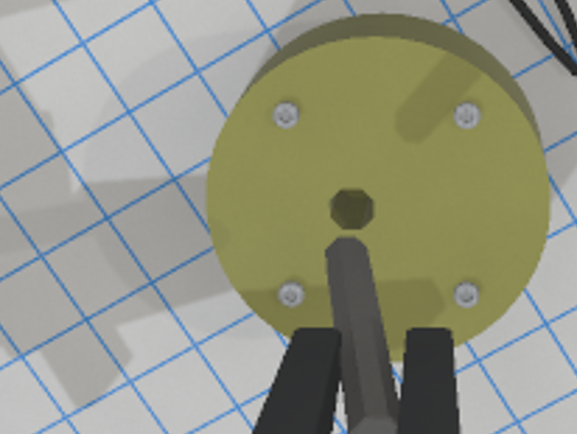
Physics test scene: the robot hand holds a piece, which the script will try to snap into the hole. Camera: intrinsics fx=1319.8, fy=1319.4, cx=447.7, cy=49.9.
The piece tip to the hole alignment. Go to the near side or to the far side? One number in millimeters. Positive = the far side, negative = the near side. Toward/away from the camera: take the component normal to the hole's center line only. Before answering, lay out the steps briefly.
Leading end at (346, 254), hole at (351, 209)
Gap along the axis ≈ 19.2 mm
Pushed straight in, it lands at (355, 214)
Its miss has a component of 4.0 px to the far side
Scale that way ≈ 5.23 px/mm
Offset = 4.0 / 5.23 = 0.8 mm
So: -0.8
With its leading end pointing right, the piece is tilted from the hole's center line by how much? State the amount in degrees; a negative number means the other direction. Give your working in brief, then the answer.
Leading end at (346, 254)
50 mm back along its center line: (373, 416)
If it were straight, that would be at (313, 402)
The difference has a component of 61.9 px right
At about 7.71 px/mm, that's 61.9 / 7.71 = 8.0 mm
Its rear end leans asin(8.0 / 50) = 9° that way, so its leading end points left
So: -9
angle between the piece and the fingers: 9 deg
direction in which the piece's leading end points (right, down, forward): [-0.14, -0.27, 0.95]
